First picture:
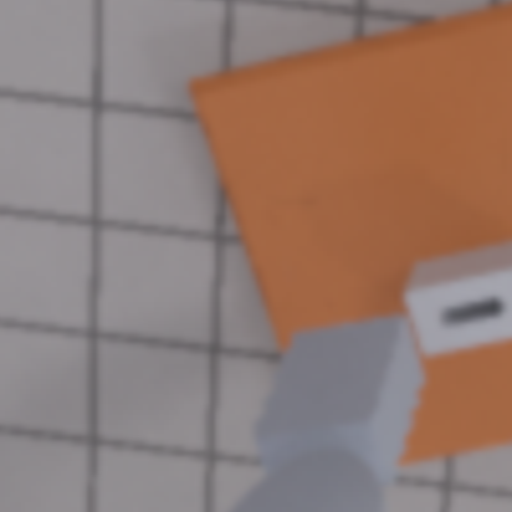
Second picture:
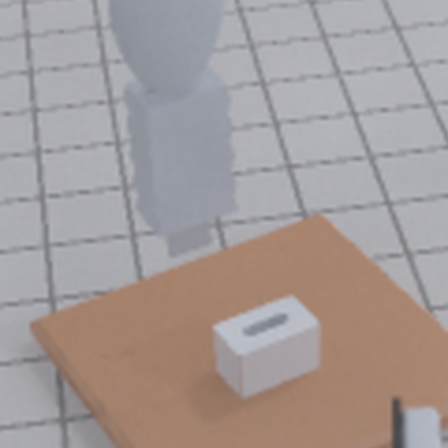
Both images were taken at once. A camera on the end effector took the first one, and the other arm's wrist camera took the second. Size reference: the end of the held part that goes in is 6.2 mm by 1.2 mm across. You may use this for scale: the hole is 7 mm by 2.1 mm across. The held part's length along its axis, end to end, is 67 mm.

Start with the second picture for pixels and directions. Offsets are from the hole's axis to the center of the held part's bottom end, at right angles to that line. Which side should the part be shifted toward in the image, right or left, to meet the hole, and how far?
Right, 9.2 mm
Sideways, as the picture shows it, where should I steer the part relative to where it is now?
Further right
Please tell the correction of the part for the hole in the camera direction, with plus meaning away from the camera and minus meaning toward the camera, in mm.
-2.0 mm
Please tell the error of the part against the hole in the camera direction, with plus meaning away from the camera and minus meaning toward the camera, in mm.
+2.0 mm
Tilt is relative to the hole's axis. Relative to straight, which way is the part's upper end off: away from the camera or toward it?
Its upper end is off toward the camera.
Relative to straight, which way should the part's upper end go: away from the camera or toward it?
Its upper end should go away from the camera.
